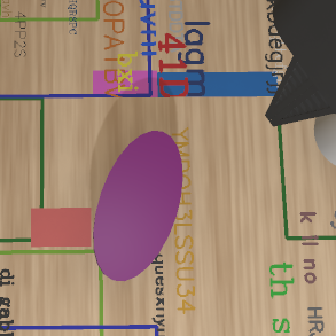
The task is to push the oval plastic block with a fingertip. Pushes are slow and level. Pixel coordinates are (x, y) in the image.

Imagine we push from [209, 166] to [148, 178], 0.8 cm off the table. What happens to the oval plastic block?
It slides, and turns counterclockwise by about 20° (seen from above).

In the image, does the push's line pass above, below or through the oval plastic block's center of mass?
Above it
